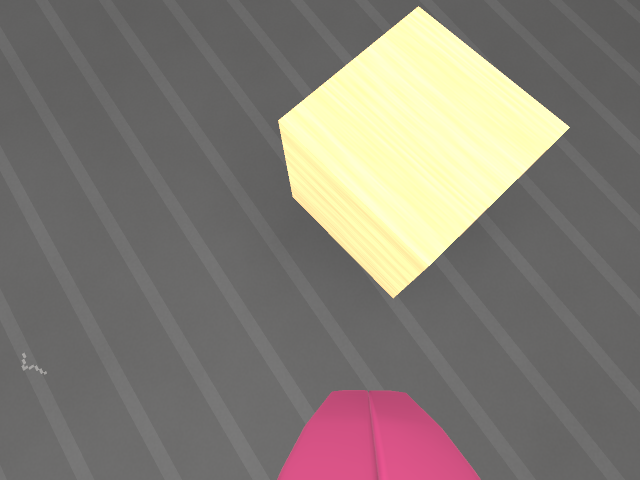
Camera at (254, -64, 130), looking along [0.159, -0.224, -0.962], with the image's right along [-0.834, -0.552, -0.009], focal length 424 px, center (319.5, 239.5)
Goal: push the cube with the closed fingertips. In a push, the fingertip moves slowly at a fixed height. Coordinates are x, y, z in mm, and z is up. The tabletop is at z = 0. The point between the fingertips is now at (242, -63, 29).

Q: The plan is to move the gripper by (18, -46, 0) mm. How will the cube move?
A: It slides, and turns counterclockwise by about 10° (seen from above).
